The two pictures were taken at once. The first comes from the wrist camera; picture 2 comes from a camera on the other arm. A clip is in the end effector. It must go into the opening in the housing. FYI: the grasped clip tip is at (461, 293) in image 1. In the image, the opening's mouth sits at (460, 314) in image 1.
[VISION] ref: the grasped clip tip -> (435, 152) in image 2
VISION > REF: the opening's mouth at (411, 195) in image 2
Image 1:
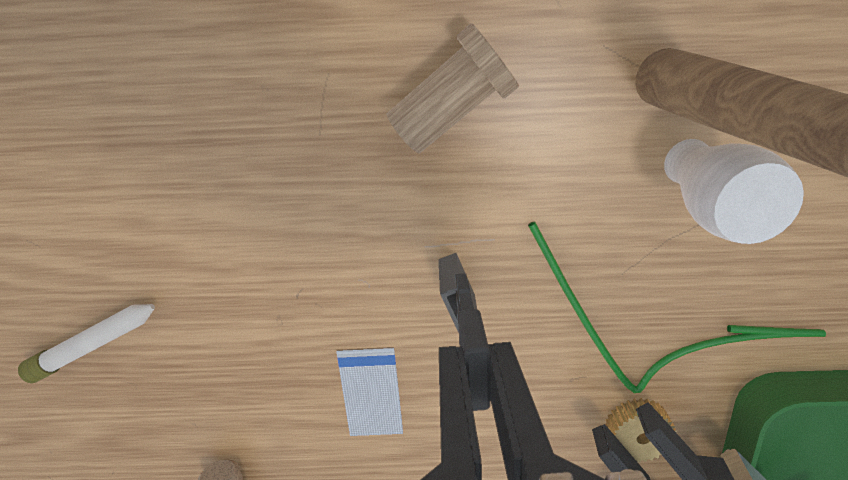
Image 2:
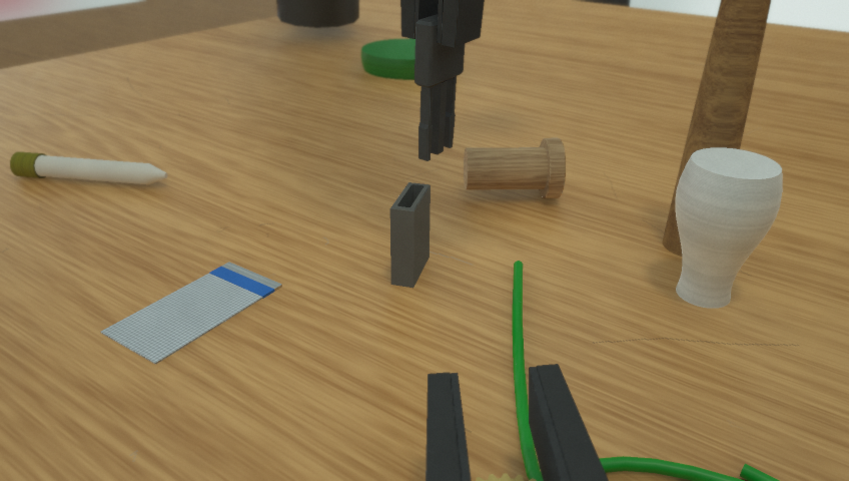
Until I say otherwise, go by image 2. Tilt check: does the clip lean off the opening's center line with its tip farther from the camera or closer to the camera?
farther
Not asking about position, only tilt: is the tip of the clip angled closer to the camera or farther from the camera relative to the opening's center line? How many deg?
2° farther
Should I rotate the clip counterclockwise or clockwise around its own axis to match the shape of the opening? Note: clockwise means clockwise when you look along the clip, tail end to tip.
counterclockwise
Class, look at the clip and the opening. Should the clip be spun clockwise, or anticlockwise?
anticlockwise
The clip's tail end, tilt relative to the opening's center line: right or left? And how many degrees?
1° right
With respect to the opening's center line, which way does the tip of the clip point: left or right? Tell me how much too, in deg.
1° left
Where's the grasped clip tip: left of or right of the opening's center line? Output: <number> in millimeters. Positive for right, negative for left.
+9.1
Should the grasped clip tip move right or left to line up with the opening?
left
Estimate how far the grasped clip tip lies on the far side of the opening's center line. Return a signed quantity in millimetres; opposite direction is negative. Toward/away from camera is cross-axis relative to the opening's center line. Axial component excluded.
+13.5
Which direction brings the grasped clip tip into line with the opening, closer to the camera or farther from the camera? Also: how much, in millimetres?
13.5 mm closer
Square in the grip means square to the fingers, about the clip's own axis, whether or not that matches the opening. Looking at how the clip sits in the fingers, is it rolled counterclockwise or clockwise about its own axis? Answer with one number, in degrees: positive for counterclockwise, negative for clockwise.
0
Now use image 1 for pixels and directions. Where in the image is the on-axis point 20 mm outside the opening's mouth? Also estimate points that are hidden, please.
(464, 342)
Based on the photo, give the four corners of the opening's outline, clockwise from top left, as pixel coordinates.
(446, 296), (457, 292), (475, 331), (464, 334)
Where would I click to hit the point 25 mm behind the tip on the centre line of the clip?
(468, 332)
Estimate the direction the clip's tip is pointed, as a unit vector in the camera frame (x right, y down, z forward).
[-0.03, -0.43, 0.90]
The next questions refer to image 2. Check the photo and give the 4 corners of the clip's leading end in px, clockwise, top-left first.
(418, 158), (443, 144), (452, 147), (427, 161)
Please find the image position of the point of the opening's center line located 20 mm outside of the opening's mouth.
(411, 144)
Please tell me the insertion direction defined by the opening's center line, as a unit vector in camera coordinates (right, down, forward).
[-0.01, 0.88, 0.48]
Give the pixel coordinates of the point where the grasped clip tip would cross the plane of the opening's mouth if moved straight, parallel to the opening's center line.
(435, 181)
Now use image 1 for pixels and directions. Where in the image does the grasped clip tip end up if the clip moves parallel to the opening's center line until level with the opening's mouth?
(459, 279)
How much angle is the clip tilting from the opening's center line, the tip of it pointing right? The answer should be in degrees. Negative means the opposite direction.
-2
